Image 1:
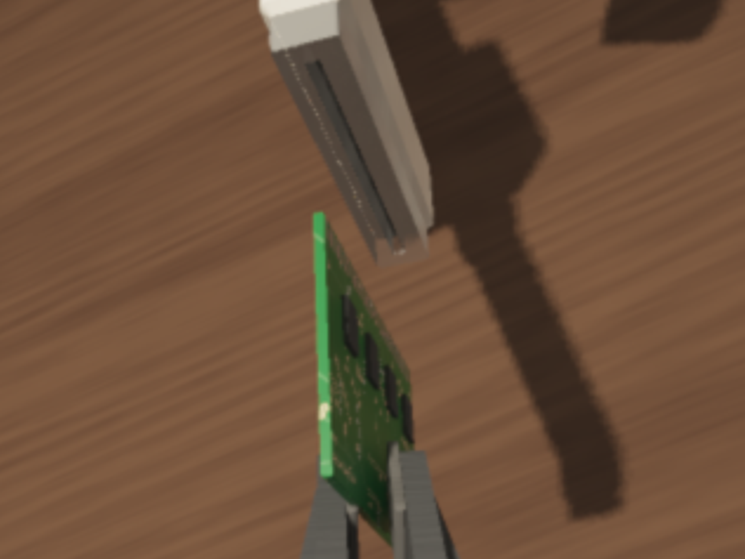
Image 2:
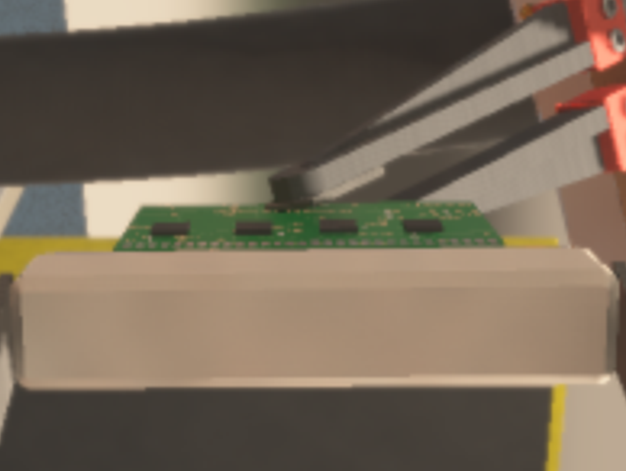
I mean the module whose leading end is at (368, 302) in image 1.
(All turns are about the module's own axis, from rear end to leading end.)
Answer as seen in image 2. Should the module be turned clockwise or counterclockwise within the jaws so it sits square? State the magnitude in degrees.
counterclockwise, 15 deg
